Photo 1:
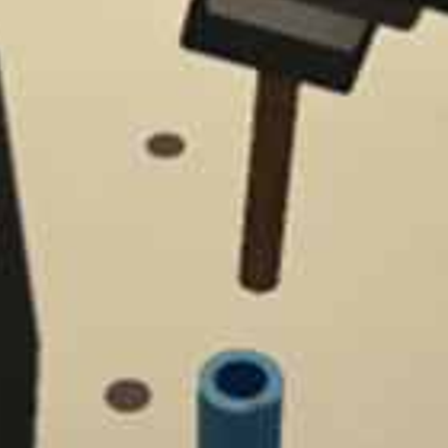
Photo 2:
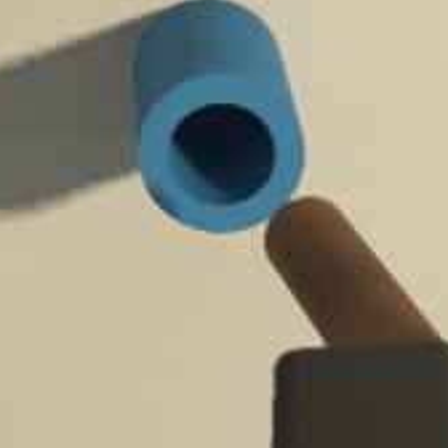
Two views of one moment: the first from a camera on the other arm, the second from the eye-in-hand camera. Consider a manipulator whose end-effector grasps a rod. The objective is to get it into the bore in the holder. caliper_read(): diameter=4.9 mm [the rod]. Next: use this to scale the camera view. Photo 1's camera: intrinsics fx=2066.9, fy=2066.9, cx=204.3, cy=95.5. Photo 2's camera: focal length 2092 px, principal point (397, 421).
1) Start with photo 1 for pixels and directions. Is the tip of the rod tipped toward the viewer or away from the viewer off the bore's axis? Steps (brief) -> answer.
If it were straight, the rod would be seen about 46° from end-on
It's seen about 56° from end-on
Its back end leans 56 - 46 = 10° away from the viewer, so its tip points toward the viewer
Final answer: Toward

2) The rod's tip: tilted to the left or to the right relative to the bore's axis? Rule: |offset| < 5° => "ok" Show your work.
Tip at (258, 284)
20 mm back along its center line: (272, 135)
If it were straight, that would be at (263, 152)
The difference has a component of 9.3 px to the right
At about 9.02 px/mm, that's 9.3 / 9.02 = 1.0 mm
Its back end leans asin(1.0 / 20) = 3° that way, so its tip points to the left
Final answer: ok

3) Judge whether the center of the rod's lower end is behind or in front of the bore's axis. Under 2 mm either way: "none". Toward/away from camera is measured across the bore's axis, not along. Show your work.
Photo 1: tip at (258, 284), bore at (241, 379)
Photo 2: tip at (303, 234), bore at (221, 154)
Let g be the gap along the axis, d the offset away from photo 1's camera, and s the offset to the right in photo 1
s ≈ 1.6 mm
In photo 1 it looks 11.0 mm out along the axis: 0.69 g + 0.73 d = 11.0
In photo 2 it looks 3.9 mm across the axis (right is positive): 1.0 d + 0.07 s = 3.9
Solving: g = 11.9 mm, d = 3.8 mm
Final answer: Behind

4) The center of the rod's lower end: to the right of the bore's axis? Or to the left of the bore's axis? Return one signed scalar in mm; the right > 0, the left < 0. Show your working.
Tip at (258, 284), bore at (241, 379)
Gap along the axis ≈ 12.1 mm
Pushed straight in, it lands at (255, 357)
Its miss has a component of 13.5 px to the right
Scale that way ≈ 8.39 px/mm
Offset = 13.5 / 8.39 = 1.6 mm
Final answer: 1.6
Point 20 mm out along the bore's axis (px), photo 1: (245, 255)
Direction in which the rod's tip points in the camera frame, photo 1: [-0.07, 0.87, 0.48]
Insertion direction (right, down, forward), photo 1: [-0.01, 0.78, 0.63]
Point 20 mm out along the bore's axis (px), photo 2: (240, 274)
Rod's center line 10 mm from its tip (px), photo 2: (353, 301)
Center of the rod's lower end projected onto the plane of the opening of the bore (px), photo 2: (287, 166)
